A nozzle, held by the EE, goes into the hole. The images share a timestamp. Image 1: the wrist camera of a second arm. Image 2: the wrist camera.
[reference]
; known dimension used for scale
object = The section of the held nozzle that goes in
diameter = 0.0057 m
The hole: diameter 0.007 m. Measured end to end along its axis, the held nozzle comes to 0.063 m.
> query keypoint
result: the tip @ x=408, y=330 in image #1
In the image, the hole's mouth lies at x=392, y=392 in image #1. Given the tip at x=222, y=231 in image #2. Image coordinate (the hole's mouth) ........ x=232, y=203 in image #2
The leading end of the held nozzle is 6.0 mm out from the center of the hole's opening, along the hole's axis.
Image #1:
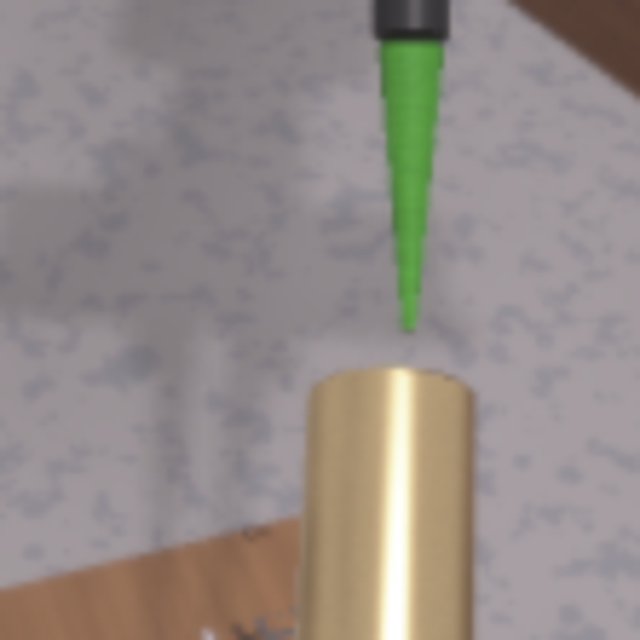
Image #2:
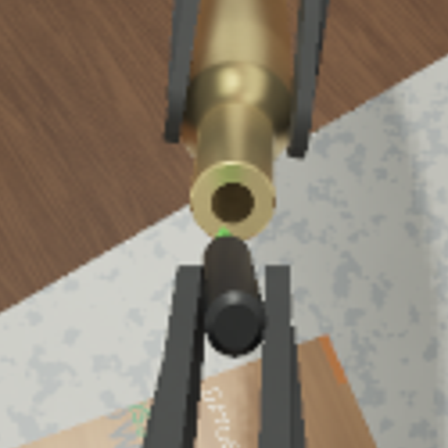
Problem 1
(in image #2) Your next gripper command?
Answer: Tilt the nozzle's rear end 18 degrees away from the camera, pivoting on its tip. Shift the nozzle 1.3 mm right and 1.8 mm toward the camera. Then slide it straight in.
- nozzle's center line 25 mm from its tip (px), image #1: x=411, y=34
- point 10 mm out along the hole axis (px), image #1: x=395, y=276
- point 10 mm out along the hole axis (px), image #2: x=231, y=232
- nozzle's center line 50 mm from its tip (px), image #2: x=232, y=300
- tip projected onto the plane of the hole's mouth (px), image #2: x=223, y=213
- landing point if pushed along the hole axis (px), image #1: x=406, y=400
